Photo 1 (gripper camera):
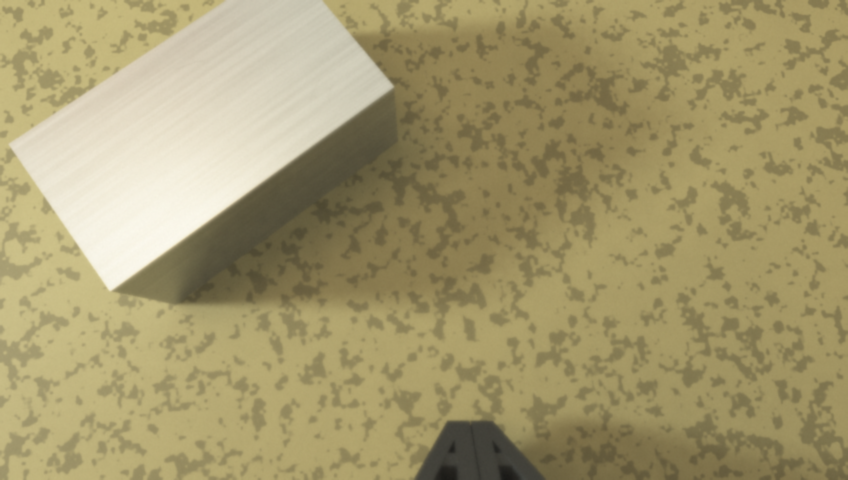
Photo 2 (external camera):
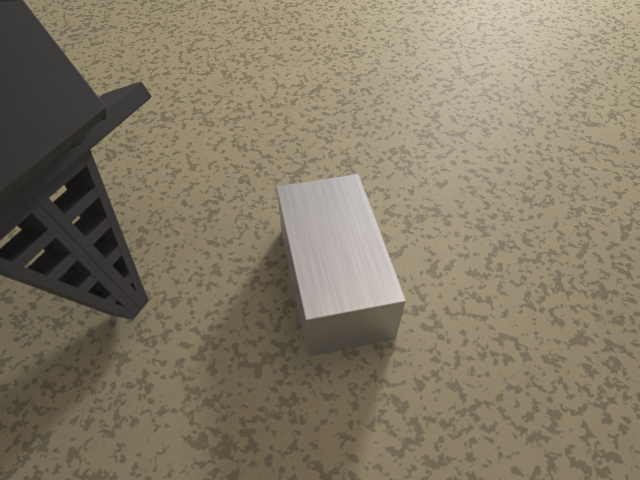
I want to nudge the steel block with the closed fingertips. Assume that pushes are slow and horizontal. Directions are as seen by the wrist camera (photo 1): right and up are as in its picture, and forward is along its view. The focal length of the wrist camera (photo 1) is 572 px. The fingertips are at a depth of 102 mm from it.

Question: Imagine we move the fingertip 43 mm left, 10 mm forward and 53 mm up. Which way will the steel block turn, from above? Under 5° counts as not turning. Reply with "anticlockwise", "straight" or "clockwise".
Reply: straight

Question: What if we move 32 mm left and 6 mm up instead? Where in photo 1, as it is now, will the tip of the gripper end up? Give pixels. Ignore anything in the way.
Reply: (290, 419)
